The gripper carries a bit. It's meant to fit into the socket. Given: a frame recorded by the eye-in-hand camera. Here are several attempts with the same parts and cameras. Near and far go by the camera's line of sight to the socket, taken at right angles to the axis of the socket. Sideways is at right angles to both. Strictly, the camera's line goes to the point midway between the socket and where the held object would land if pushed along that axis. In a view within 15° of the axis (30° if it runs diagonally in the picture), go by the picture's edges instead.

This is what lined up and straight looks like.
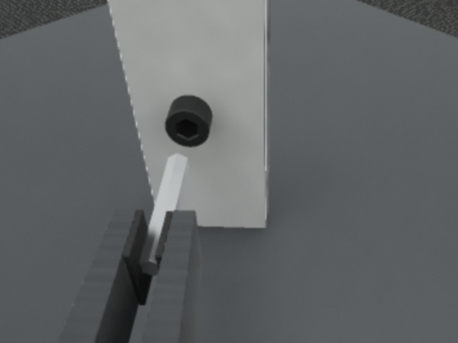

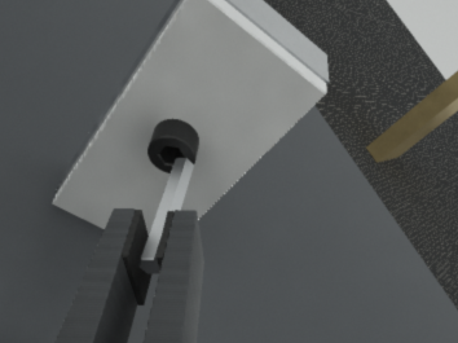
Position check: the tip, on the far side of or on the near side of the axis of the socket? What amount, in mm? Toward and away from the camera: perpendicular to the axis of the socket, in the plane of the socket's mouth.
Far side, 1.4 mm
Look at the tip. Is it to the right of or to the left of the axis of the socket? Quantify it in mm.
Right, 3.8 mm
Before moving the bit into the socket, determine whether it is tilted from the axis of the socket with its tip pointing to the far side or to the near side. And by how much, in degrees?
Far side, 2°
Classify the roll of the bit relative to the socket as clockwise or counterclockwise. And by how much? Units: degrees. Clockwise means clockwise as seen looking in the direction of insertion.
Counterclockwise, 15°
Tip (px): (183,165)
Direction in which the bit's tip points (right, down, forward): [0.06, -0.71, 0.70]

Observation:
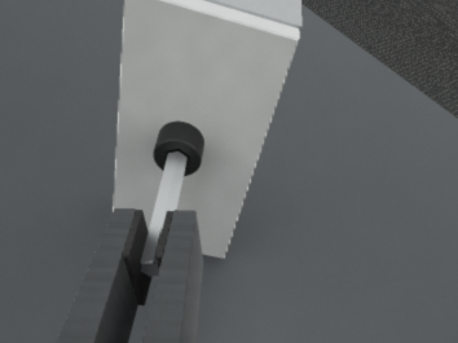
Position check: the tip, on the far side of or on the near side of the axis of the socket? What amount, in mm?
Near side, 0.3 mm
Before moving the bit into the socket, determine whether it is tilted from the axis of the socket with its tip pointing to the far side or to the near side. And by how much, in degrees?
0°
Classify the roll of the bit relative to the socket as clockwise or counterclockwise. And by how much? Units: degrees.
0°
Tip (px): (177,158)
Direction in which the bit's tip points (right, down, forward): [0.02, -0.76, 0.65]

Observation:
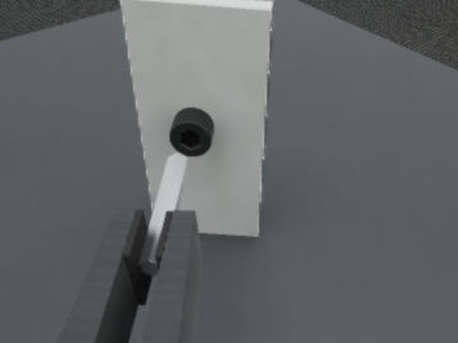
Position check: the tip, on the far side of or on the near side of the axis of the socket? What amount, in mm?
Near side, 6.2 mm
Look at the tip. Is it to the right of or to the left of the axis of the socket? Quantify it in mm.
Left, 1.7 mm
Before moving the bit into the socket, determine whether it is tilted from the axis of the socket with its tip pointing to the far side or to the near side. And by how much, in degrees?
Near side, 2°
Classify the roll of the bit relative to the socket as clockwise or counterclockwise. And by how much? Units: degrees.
Counterclockwise, 3°
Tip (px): (178,160)
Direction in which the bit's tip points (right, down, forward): [0.03, -0.75, 0.66]

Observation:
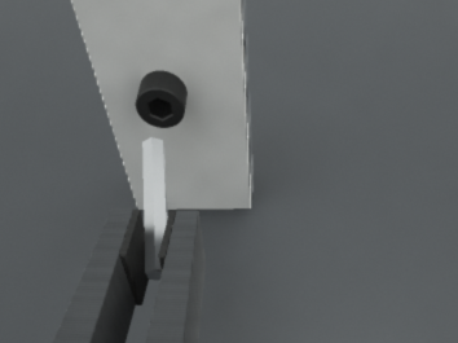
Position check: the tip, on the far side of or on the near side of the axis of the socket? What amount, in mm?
Far side, 3.3 mm
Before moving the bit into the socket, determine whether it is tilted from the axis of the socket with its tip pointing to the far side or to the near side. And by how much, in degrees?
Near side, 8°
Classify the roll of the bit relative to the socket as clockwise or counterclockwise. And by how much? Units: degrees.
Clockwise, 1°
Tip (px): (153,143)
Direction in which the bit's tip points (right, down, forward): [-0.14, -0.88, 0.45]

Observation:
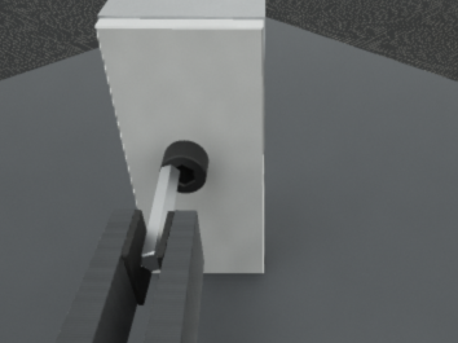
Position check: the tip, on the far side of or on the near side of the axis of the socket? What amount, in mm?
Near side, 0.1 mm
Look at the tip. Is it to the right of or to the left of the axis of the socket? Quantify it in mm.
Left, 3.7 mm
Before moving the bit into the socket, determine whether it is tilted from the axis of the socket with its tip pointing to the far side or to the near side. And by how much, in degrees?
Far side, 5°
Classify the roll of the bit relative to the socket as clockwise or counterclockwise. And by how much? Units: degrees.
Clockwise, 14°
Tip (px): (170,173)
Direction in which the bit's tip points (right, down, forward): [-0.06, -0.63, 0.77]

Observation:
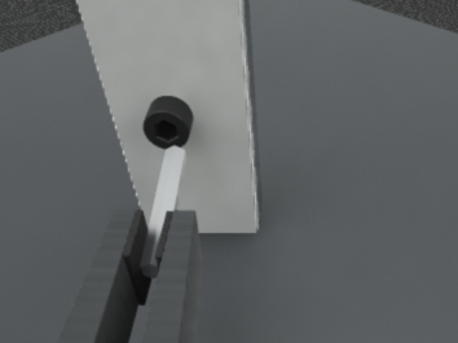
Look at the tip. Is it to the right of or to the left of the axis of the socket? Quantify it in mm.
Right, 4.4 mm
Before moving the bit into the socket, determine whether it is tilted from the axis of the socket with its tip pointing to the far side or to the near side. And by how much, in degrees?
Near side, 7°
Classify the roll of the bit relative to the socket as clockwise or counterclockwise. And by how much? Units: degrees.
Clockwise, 3°
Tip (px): (176,153)
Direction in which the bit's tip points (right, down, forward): [0.03, -0.81, 0.58]

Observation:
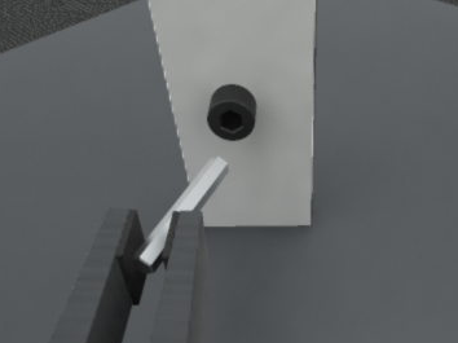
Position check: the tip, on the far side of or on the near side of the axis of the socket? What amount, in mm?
Far side, 7.5 mm
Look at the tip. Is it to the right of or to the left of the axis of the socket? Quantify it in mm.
Left, 1.1 mm
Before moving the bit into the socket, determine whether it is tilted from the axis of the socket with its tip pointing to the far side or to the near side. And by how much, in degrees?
Near side, 6°
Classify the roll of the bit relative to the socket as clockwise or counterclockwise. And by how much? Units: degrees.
Clockwise, 1°
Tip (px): (220,164)
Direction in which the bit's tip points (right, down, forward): [0.39, -0.70, 0.60]
